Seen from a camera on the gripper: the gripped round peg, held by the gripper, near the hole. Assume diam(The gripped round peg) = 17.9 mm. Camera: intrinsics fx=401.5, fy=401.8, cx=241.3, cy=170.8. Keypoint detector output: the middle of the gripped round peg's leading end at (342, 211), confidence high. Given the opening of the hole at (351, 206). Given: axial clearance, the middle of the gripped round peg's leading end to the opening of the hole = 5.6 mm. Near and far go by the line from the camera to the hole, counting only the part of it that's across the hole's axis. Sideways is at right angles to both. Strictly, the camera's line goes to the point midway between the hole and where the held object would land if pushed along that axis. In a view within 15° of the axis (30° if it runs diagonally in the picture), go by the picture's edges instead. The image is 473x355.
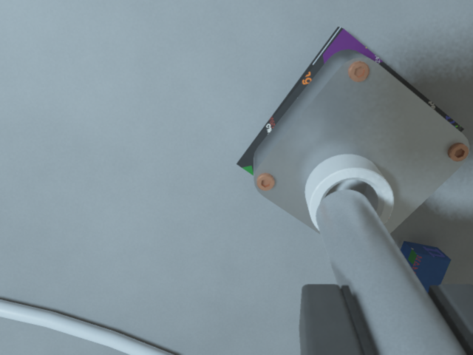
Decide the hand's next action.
Shift the gripped round peg 0.34 cm right and 0.29 cm away from the camera. Then push it straight in.

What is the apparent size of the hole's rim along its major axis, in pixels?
57 px

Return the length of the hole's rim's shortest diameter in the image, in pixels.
47 px

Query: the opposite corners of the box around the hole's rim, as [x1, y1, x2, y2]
[323, 181, 379, 230]

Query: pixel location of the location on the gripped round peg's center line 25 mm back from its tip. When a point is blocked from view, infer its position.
(363, 257)

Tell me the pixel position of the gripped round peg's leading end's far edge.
(349, 228)

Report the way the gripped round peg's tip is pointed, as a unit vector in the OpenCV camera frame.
[0.00, -0.39, 0.92]

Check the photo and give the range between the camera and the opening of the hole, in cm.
14.1 cm

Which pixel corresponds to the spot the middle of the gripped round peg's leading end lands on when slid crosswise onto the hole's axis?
(355, 215)

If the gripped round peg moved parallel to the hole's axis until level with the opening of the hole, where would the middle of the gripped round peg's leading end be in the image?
(338, 203)
